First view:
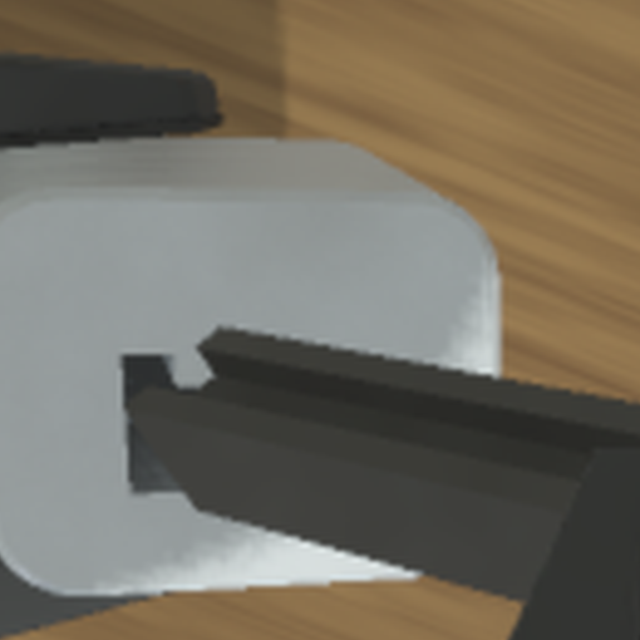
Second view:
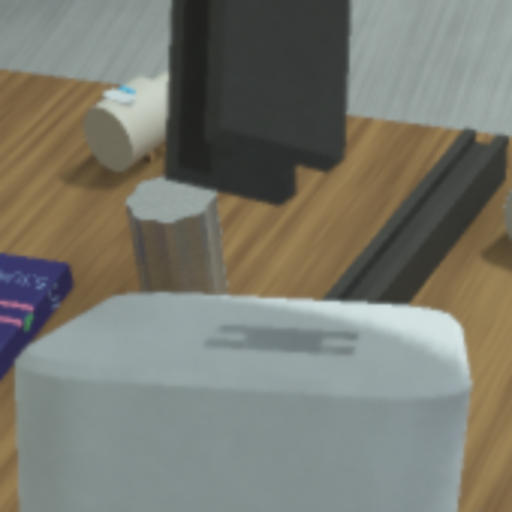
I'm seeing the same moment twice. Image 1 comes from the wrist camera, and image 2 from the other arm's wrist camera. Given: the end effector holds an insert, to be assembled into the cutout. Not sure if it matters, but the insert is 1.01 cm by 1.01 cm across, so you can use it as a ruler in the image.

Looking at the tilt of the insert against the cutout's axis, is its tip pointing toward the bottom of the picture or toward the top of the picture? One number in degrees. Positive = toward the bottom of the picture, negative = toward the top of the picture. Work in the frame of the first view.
1
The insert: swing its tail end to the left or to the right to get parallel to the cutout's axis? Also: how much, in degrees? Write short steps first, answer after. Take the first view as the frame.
Tip at [208, 418]
30 mm back along its center line: [448, 474]
If it were straight, that would be at [259, 515]
The difference has a component of 198.0 px to the right
At about 15.49 px/mm, that's 198.0 / 15.49 = 12.8 mm
Its tail end leans asin(12.8 / 30) = 25° that way, so its tip points to the left
=> left, 25 degrees
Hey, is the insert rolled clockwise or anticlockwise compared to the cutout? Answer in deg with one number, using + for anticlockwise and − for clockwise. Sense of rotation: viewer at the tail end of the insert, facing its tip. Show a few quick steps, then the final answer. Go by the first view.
Across its tip, its midline runs from [159, 460] to [255, 378]
Matched to the cutout, that would run from [147, 425] to [266, 412]
So it's rolled about 32° anticlockwise
=> 32
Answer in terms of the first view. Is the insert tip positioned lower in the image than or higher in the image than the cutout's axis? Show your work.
Tip at [208, 418], cutout at [200, 423]
Gap along the axis ≈ 12.2 mm
Pushed straight in, it lands at [191, 387]
Its miss has a component of 36.2 px toward the top of the picture
Scale that way ≈ 12.15 px/mm
Offset = 36.2 / 12.15 = 3.0 mm
=> higher
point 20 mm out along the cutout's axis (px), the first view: [229, 479]
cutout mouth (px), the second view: [283, 339]
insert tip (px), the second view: [252, 170]
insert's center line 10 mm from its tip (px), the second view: [257, 36]
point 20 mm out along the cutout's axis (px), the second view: [298, 54]
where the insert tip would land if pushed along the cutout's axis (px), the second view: [245, 338]
